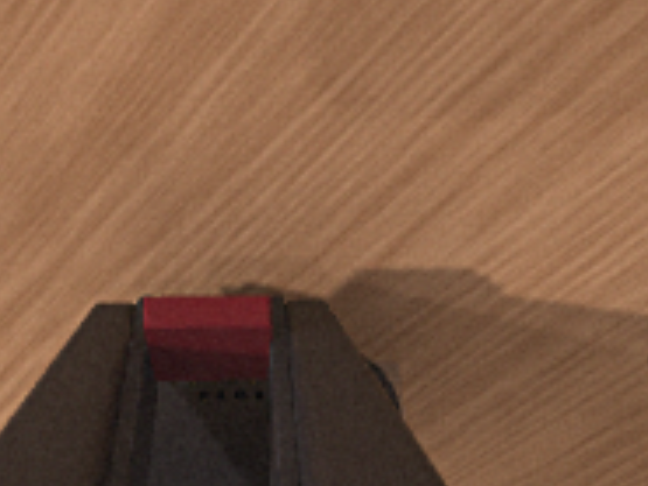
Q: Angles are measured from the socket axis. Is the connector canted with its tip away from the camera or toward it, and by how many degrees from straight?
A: Tip away from the camera, 15°
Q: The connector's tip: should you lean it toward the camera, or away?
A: toward
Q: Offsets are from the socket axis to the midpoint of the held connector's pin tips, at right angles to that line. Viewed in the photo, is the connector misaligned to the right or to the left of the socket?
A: Left
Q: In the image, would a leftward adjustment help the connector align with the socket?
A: No
